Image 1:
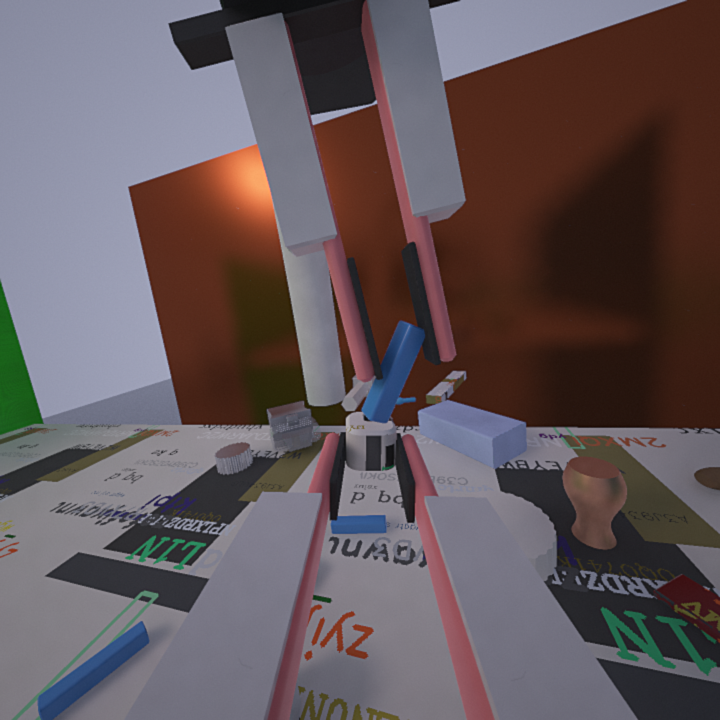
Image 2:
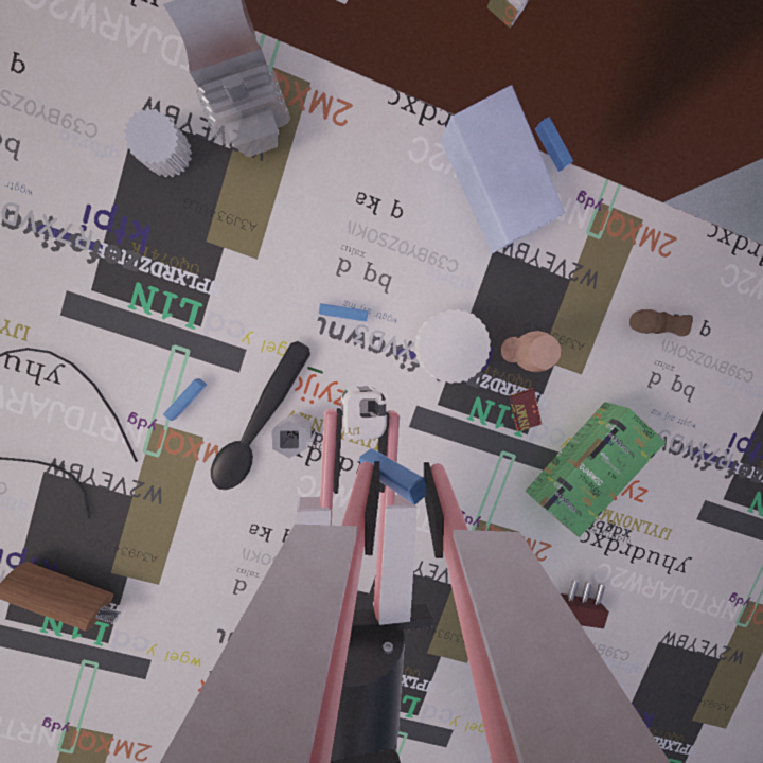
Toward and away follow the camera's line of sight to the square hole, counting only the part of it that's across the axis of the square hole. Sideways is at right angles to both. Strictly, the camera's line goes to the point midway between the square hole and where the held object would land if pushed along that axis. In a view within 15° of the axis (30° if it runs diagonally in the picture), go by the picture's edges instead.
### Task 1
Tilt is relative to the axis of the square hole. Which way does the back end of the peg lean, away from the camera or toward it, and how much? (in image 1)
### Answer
Away from the camera, 1.5 degrees.

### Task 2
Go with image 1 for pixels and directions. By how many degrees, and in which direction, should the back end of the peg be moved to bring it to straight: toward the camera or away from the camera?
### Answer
1.5°, toward the camera

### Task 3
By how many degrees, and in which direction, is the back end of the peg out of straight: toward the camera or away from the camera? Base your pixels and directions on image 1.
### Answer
1.5°, away from the camera

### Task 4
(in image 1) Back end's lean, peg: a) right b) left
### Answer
a

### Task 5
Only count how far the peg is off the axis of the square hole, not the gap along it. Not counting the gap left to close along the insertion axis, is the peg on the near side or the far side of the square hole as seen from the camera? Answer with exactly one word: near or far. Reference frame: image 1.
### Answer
near
